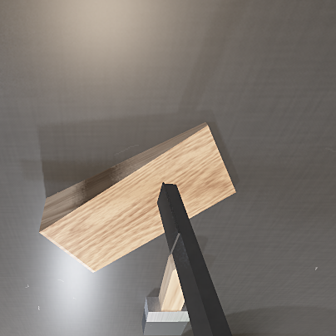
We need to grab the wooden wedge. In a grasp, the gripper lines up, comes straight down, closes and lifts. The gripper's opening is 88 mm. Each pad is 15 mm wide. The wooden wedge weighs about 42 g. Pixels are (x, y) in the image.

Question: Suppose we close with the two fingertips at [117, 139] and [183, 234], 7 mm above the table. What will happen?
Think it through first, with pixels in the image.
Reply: Way in: clear.
The fingers overlap it by 6 mm from their tips.
Width at the pads: 52 mm
Once gripped, the pads press on it head-on.
Weight: about 42 g
Center of mass: [119, 211], 23 mm horizontally from the middle of where it's gripped
The pads can hold that.
Answer: It's held firmly, and lifts cleanly.
